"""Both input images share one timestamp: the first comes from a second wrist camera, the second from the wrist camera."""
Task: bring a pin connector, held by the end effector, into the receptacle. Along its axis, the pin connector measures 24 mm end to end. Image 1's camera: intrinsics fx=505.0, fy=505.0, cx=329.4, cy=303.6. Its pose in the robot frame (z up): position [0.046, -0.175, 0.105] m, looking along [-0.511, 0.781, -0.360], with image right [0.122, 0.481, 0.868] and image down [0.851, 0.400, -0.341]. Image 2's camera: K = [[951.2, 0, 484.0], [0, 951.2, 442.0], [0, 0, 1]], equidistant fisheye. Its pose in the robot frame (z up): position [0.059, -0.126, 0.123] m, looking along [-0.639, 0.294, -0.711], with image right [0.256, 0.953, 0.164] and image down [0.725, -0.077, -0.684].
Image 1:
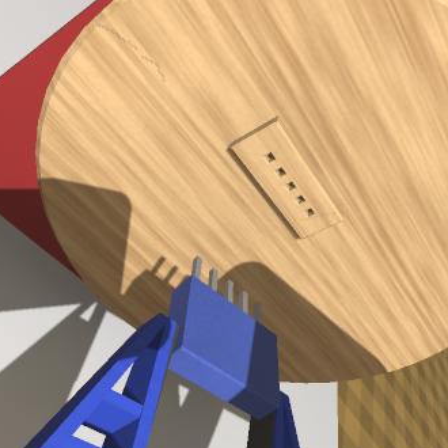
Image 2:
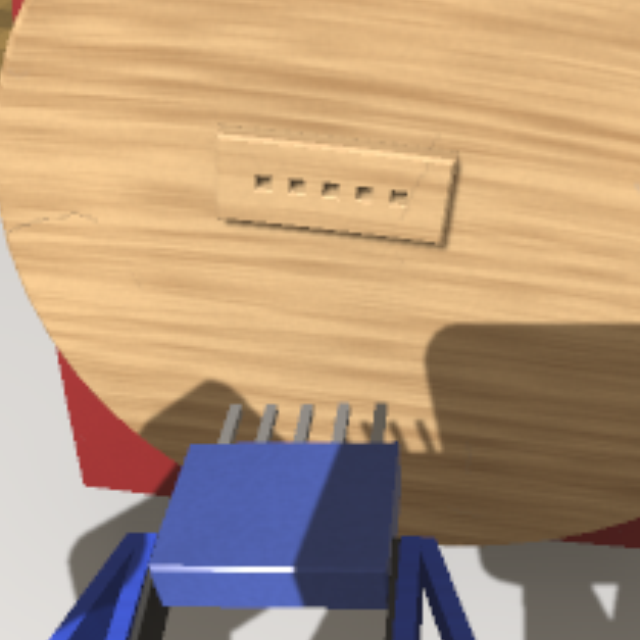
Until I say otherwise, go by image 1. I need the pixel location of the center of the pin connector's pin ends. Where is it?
x=228, y=282
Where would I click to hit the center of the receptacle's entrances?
x=290, y=187
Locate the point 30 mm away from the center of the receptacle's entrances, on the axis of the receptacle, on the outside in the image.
x=277, y=297
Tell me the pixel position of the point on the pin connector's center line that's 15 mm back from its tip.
x=225, y=343
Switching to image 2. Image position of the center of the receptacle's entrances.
x=330, y=191
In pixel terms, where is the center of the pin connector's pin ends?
x=308, y=408
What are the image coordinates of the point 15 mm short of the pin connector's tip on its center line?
x=284, y=513
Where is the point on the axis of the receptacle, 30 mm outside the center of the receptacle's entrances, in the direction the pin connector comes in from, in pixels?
x=283, y=390
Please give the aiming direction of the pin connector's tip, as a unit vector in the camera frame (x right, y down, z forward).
[-0.01, -0.61, 0.79]
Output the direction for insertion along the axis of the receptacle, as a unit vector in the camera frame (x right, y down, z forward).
[0.00, -0.72, 0.69]
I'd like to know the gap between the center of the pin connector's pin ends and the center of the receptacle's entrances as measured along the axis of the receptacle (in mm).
19.6
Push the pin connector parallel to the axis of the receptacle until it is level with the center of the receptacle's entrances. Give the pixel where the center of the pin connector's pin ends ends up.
x=332, y=284
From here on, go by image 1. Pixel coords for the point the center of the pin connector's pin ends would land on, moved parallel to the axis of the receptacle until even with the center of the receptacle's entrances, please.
x=243, y=215
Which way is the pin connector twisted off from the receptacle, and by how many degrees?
Counterclockwise, 9°
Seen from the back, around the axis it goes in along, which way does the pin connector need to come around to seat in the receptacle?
Clockwise
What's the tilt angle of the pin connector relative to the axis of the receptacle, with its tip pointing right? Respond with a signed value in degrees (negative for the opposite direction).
-6
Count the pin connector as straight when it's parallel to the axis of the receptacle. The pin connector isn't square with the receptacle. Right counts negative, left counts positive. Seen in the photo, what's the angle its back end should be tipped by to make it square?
6°
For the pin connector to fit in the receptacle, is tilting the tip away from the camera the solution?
No
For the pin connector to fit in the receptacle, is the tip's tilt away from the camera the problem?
Yes
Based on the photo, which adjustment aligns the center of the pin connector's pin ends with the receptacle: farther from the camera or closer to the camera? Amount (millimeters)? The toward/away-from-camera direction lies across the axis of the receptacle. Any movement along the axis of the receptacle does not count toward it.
8.9 mm closer
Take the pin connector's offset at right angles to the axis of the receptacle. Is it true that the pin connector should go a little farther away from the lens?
No
